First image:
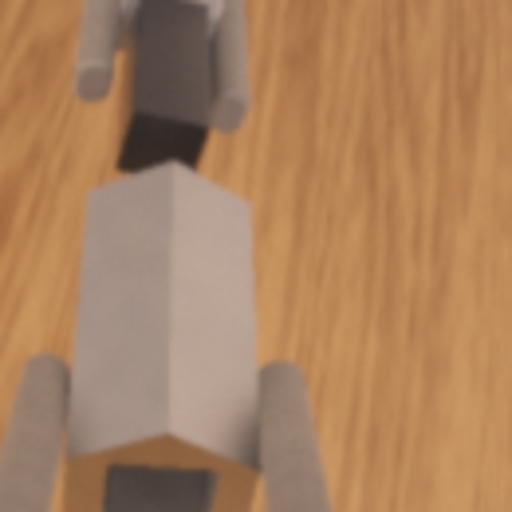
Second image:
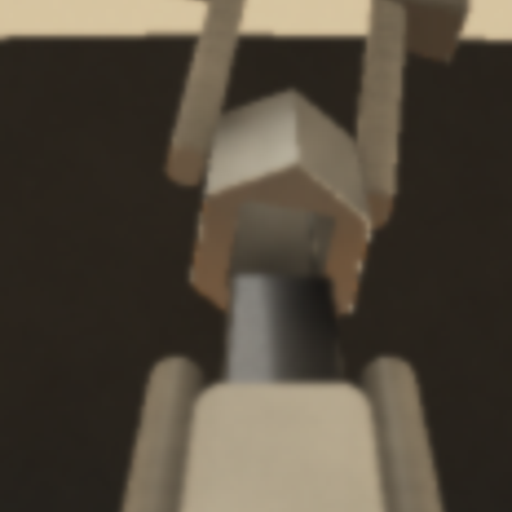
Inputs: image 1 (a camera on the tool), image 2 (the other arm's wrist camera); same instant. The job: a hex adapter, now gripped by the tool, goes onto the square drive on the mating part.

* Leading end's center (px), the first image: x=165, y=229
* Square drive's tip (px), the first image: x=162, y=149
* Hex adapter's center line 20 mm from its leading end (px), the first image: x=162, y=333
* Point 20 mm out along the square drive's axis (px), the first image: x=159, y=236
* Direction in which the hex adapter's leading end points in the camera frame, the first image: [0.02, -0.76, 0.65]
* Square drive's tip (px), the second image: x=282, y=323
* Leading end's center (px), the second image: x=280, y=253
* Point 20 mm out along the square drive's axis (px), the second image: x=282, y=267
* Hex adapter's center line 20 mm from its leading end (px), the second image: x=279, y=210
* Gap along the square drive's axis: 20.5 mm
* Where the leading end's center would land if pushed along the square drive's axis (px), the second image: x=279, y=309
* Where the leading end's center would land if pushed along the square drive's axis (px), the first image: x=167, y=140
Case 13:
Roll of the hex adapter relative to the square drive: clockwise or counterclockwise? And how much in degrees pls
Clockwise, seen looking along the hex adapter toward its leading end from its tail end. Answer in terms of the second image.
10 degrees counterclockwise
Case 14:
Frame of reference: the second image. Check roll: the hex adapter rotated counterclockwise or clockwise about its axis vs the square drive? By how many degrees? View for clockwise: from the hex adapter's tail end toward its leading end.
10 degrees counterclockwise
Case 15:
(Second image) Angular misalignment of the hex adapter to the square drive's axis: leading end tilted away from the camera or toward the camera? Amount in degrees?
1 degree toward
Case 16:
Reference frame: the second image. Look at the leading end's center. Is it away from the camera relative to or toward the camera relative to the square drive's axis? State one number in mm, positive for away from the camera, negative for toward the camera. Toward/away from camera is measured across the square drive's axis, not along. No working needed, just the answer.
-1.9
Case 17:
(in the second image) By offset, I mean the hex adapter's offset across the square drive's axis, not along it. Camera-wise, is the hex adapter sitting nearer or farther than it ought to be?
nearer
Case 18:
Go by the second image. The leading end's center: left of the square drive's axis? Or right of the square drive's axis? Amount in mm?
0.3 mm left
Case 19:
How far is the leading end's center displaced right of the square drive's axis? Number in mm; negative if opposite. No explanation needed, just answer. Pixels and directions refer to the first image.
0.8
